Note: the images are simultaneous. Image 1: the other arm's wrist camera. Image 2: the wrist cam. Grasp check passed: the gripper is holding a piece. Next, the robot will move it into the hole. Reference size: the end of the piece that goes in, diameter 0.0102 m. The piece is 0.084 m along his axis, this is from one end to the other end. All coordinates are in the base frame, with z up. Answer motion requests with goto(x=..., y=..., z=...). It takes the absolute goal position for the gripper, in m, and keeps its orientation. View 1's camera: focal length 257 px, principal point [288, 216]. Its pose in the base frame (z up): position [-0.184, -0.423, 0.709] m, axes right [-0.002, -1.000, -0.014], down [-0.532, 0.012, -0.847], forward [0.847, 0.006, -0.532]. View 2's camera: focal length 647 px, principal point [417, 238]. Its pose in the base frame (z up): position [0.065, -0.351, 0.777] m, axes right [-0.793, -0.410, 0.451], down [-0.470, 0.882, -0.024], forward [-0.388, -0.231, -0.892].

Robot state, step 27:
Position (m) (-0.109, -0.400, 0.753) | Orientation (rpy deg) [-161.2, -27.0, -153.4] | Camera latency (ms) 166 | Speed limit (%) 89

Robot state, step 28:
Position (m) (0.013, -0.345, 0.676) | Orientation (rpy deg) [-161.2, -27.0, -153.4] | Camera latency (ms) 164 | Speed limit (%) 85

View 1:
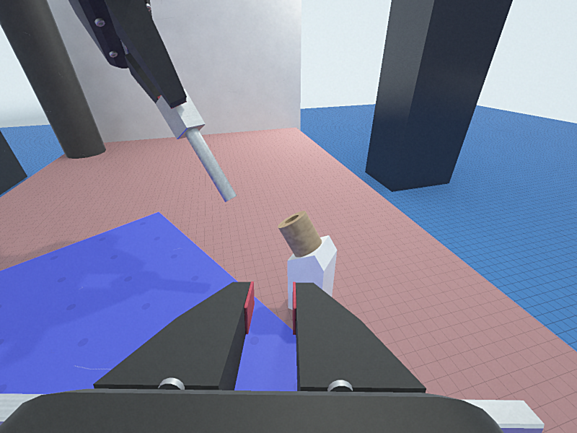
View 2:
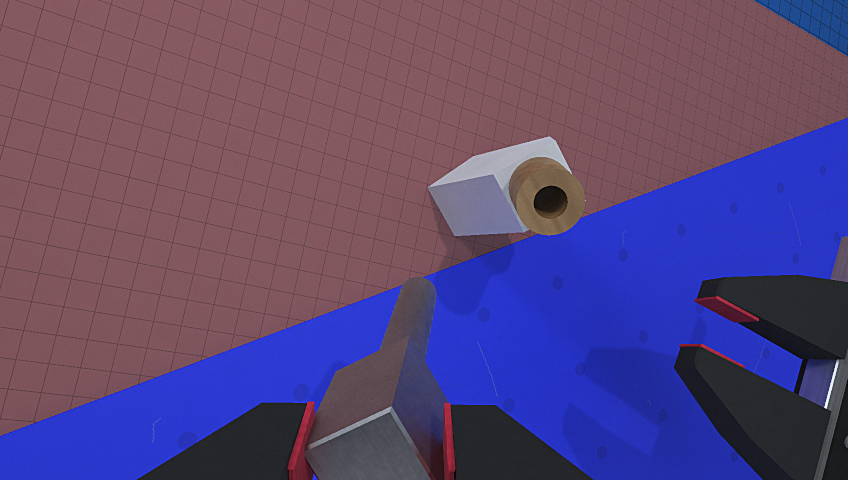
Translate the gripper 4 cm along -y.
goto(x=0.013, y=-0.385, z=0.676)

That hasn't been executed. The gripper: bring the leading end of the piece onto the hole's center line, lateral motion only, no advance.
goto(x=-0.007, y=-0.376, z=0.701)

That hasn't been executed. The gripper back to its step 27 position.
goto(x=-0.109, y=-0.400, z=0.753)

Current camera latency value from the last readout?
164 ms
